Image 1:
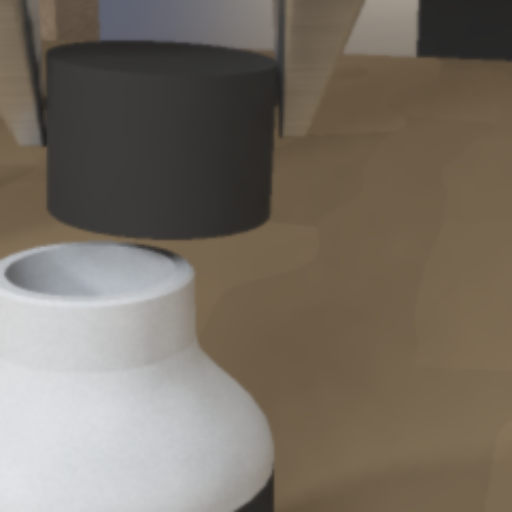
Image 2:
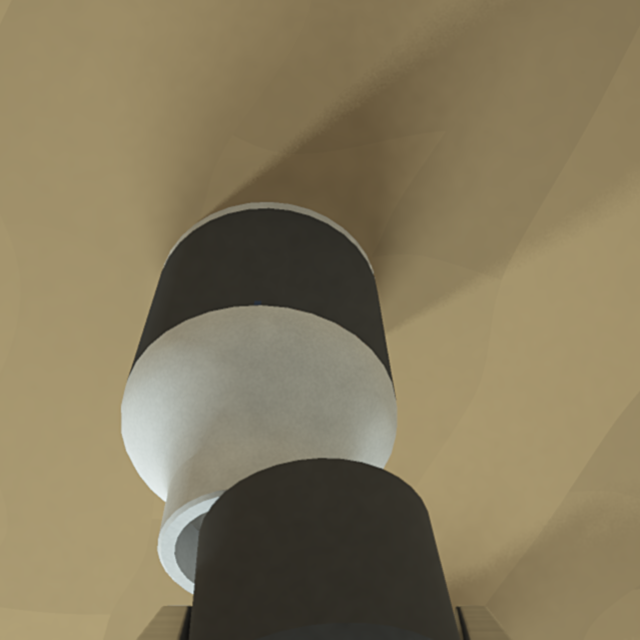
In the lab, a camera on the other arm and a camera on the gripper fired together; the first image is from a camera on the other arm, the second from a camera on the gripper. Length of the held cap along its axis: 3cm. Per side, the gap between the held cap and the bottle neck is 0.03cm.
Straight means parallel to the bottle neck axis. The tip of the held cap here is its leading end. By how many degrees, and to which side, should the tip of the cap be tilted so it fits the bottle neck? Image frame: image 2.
2.7° to the right
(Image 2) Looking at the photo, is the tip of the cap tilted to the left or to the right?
To the left.
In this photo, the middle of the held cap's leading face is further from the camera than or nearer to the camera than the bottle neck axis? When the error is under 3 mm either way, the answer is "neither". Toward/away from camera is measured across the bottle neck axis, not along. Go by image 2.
Nearer
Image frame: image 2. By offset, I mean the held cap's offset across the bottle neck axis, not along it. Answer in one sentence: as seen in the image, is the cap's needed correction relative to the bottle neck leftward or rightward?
Its needed correction is leftward.
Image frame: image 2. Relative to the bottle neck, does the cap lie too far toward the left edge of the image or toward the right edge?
It lies too far toward the right edge.
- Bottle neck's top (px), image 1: (90, 269)
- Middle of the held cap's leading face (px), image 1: (159, 210)
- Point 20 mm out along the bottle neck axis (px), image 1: (85, 165)
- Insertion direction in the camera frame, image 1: [-0.02, 0.94, 0.35]
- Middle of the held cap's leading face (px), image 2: (315, 540)
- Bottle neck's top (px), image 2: (252, 554)
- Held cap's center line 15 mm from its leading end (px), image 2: (321, 615)
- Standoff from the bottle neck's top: 7.5 mm
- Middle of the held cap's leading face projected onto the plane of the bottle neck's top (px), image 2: (314, 507)
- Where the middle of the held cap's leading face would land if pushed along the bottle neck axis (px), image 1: (160, 246)
